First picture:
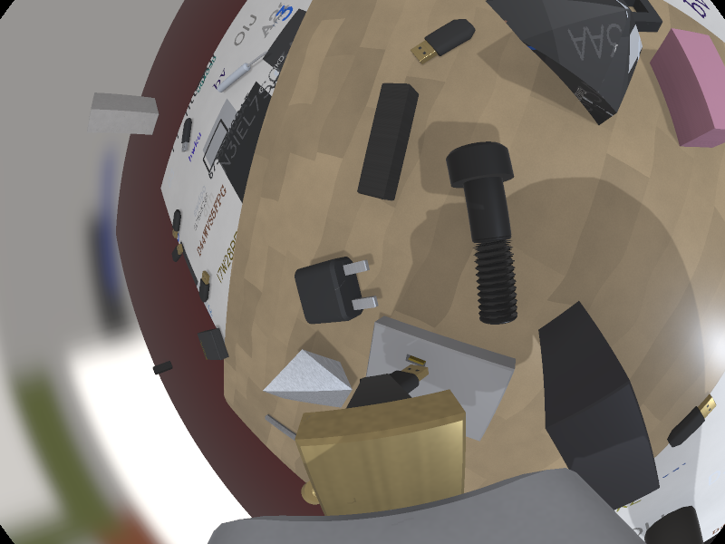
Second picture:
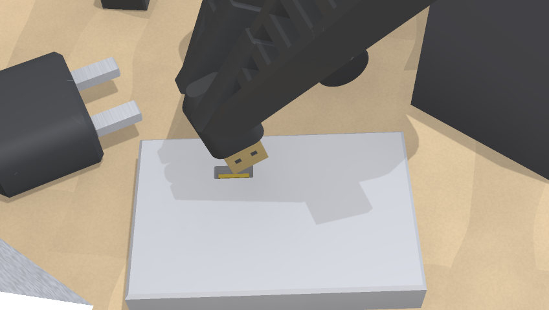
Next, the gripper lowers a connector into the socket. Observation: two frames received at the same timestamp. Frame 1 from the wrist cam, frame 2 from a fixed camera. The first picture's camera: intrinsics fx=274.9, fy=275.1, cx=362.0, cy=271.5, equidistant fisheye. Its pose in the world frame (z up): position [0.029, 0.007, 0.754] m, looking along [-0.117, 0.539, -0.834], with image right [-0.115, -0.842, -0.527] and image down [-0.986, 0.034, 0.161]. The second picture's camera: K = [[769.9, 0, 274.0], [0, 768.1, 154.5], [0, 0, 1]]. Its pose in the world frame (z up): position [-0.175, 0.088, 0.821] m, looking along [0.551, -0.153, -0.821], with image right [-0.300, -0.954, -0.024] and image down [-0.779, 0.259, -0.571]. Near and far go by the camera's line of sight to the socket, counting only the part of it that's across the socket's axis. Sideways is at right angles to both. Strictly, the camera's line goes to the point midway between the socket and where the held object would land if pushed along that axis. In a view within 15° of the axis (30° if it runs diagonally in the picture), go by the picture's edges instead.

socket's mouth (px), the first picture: (415, 360)
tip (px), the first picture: (419, 369)
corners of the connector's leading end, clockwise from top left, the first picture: (410, 364), (428, 367), (429, 374), (411, 370)
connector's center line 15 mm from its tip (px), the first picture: (403, 380)
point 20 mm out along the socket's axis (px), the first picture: (401, 377)
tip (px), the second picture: (248, 160)
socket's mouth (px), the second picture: (233, 171)
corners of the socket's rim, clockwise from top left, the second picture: (214, 166), (253, 164), (253, 177), (213, 178)
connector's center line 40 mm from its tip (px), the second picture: (205, 86)
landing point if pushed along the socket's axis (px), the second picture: (249, 172)
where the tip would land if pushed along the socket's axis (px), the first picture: (423, 364)

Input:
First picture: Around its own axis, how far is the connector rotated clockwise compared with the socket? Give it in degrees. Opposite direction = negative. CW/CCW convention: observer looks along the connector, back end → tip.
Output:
-20

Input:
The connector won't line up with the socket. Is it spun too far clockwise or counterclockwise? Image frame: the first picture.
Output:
It's spun 20° too far counterclockwise.

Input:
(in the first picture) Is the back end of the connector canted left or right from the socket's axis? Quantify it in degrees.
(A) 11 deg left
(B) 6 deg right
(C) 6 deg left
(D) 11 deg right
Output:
A

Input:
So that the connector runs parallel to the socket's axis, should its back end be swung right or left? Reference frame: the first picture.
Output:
right

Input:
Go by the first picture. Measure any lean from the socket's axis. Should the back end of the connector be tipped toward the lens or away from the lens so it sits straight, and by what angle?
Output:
Toward the lens, 8°

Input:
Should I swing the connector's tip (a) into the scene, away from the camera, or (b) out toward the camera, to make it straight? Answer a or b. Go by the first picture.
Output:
a

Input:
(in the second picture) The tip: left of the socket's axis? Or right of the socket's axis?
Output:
right

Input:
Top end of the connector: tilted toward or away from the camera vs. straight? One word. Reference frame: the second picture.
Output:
toward

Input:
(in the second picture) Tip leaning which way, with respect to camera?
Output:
Away from the camera.
